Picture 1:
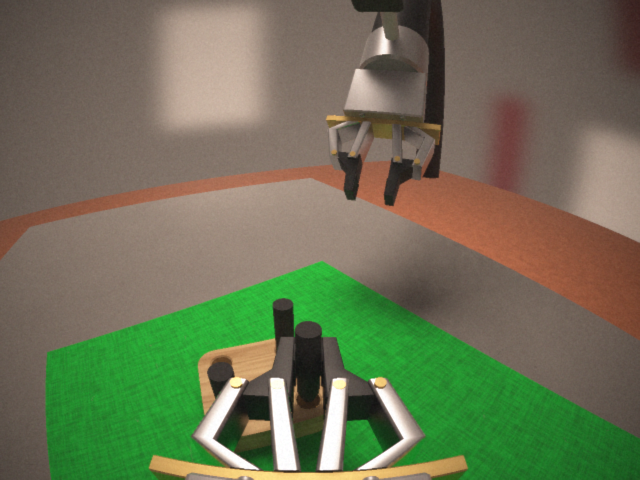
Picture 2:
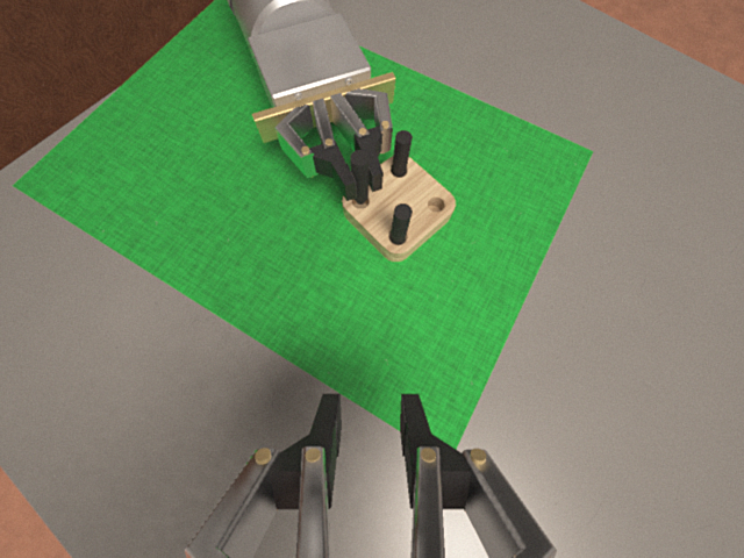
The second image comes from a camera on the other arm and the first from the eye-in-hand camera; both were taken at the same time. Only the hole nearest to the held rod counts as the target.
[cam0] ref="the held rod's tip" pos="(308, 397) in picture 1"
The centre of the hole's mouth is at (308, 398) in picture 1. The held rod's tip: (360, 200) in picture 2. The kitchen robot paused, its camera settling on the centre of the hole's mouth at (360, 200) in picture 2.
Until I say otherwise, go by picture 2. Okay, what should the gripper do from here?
It's lined up and straight, so slide it straight in.

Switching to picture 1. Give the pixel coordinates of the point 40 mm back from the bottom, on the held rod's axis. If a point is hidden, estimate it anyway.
(308, 339)

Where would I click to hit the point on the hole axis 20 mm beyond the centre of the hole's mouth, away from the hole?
(308, 372)

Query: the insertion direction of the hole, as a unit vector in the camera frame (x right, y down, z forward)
[0.00, 0.92, 0.40]

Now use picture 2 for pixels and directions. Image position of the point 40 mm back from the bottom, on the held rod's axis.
(359, 163)

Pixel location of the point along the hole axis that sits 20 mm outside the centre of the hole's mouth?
(360, 183)

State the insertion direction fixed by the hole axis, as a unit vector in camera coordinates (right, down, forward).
[-0.02, 0.32, 0.95]

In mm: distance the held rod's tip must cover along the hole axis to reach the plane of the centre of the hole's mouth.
0.2 mm

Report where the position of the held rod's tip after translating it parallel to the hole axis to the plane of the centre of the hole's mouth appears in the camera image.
(360, 201)

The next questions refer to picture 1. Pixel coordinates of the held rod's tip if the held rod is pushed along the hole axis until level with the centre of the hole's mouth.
(308, 397)
